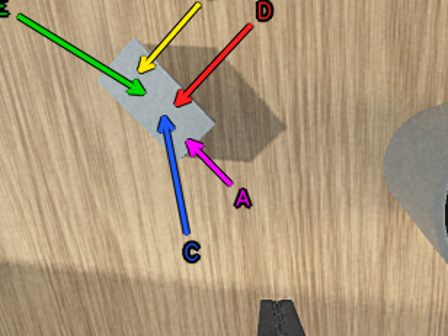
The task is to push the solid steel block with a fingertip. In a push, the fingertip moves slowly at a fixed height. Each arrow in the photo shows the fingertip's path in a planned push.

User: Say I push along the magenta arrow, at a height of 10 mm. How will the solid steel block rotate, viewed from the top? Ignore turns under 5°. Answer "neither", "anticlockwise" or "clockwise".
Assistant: neither
